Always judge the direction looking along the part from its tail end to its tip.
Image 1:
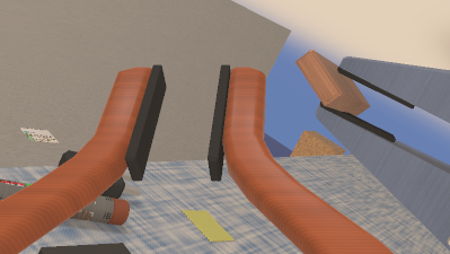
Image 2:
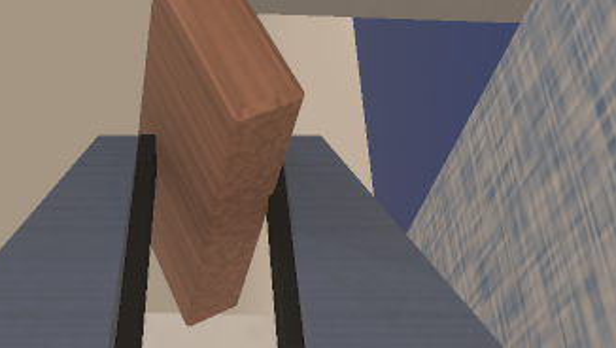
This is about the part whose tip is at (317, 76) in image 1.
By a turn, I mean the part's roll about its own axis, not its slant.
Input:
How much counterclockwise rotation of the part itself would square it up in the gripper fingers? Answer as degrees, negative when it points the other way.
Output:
-26
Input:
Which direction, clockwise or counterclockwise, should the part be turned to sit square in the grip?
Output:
clockwise
